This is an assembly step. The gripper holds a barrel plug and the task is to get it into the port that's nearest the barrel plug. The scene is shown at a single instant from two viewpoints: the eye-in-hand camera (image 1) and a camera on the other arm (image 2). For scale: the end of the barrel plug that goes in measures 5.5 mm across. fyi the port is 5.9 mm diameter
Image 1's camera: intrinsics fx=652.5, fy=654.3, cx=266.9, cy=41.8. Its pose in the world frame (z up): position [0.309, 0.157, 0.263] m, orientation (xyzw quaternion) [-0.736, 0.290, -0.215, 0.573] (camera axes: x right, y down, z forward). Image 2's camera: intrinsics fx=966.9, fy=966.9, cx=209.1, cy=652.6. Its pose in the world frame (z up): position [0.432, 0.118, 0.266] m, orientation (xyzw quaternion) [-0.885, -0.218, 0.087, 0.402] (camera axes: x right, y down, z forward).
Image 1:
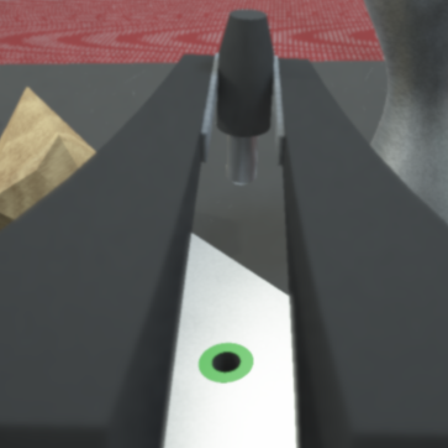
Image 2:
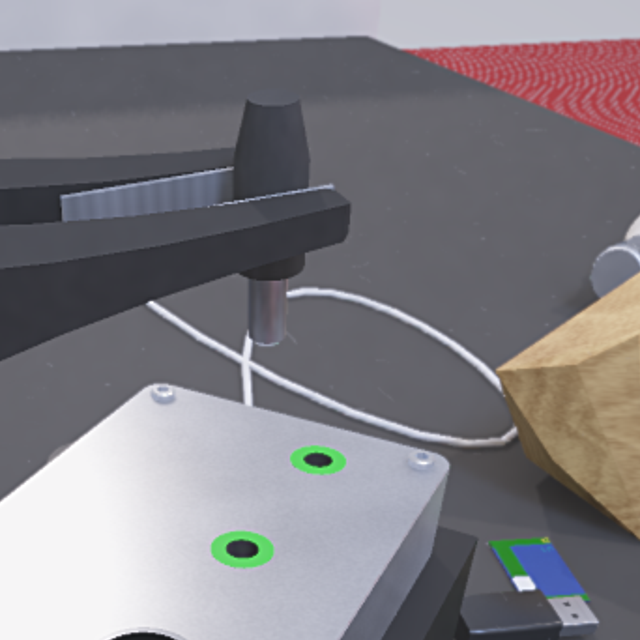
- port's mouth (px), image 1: (226, 362)
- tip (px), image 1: (241, 179)
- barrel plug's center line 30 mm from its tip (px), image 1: (247, 23)
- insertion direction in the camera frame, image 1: [0.02, 0.97, 0.25]
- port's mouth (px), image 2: (242, 549)
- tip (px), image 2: (266, 339)
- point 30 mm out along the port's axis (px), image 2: (250, 388)
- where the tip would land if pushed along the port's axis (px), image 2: (252, 561)
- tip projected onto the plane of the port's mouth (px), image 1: (246, 360)

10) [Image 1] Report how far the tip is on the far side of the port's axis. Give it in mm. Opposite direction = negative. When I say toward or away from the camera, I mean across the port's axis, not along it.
0.0

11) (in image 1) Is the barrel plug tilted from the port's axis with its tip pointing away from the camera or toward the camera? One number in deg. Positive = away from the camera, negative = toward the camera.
+4.0

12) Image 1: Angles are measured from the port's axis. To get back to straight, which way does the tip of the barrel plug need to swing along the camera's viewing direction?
Toward the camera

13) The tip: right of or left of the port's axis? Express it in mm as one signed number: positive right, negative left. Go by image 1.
+4.0

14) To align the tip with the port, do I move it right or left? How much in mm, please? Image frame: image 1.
left, 4.0 mm
